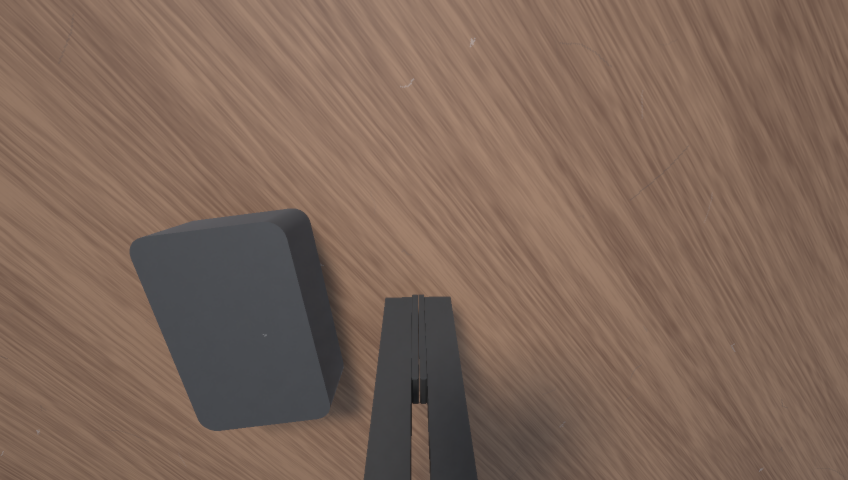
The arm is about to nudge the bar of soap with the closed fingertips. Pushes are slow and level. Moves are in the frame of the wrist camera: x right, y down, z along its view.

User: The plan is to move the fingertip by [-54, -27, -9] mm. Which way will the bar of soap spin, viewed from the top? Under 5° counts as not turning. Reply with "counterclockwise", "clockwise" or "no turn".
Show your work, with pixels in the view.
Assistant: The push goes from [418, 306] to [269, 237].
In the view, it goes mostly left.
The center of mass is at [255, 319]. Projected to the push's height, it's at [258, 316].
The push's line passes above the center of mass.
Pushing left, above the center of mass, turns it counterclockwise.
Answer: counterclockwise

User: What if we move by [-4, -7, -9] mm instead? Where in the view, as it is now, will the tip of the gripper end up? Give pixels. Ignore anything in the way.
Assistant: [405, 292]

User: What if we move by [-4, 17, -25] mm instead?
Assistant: [404, 377]
